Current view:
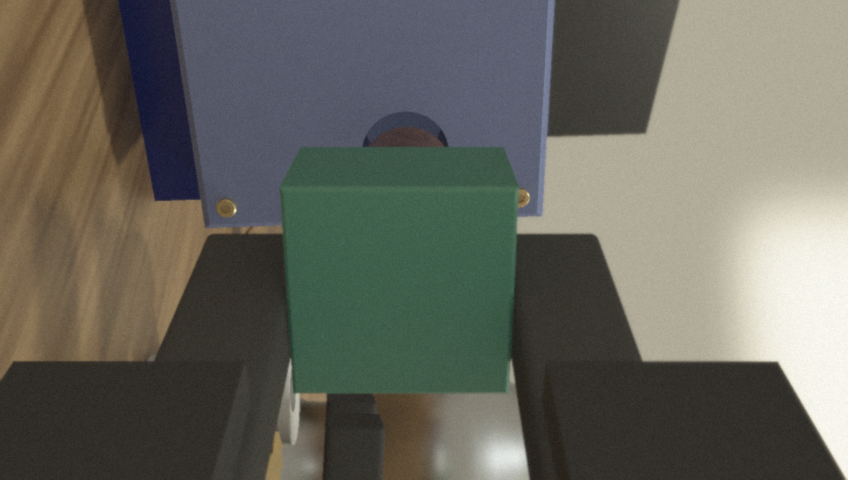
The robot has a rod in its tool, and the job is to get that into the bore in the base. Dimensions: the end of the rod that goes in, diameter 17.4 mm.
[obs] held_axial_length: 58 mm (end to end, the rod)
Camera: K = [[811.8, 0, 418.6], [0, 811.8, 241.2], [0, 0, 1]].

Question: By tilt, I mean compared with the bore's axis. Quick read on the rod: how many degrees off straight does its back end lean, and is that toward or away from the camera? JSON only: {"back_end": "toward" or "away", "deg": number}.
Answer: {"back_end": "toward", "deg": 6}

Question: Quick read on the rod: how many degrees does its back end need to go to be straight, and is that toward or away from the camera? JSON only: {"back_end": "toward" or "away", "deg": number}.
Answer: {"back_end": "away", "deg": 6}

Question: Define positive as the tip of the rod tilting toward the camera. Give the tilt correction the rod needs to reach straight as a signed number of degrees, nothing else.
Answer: 6

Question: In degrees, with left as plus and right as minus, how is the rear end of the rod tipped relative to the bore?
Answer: +2°

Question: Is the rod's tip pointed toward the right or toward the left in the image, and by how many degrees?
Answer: Toward the right, 2°
